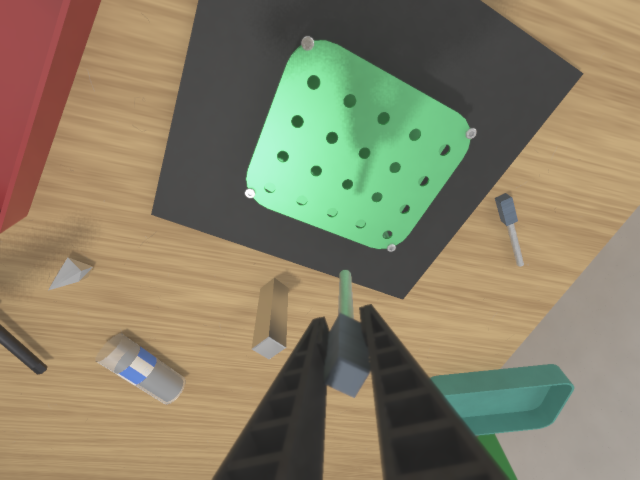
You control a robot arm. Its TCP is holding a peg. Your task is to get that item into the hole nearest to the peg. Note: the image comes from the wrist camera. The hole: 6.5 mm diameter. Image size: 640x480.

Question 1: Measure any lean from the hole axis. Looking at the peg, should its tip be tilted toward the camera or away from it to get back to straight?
toward
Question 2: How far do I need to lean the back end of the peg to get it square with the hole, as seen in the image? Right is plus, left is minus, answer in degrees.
4°
